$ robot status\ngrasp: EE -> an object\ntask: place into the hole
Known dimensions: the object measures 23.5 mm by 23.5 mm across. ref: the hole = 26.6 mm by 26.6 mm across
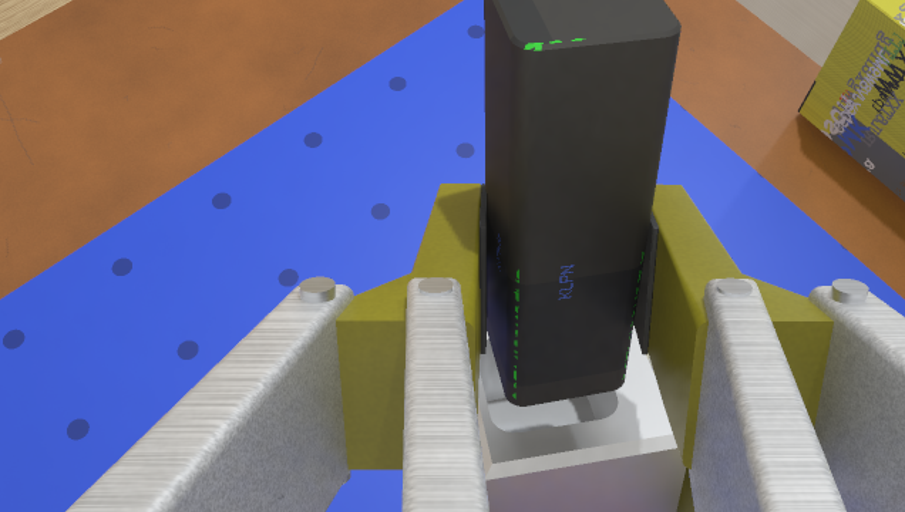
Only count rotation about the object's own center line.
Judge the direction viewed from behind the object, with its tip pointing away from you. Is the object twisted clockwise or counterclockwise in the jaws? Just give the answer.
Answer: counterclockwise
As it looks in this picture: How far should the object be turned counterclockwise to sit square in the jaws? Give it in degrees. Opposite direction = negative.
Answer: -12
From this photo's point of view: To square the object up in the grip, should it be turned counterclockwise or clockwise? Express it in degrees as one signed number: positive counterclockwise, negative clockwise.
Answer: -12
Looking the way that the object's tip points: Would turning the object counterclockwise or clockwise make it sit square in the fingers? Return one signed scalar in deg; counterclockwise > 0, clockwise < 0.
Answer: -12
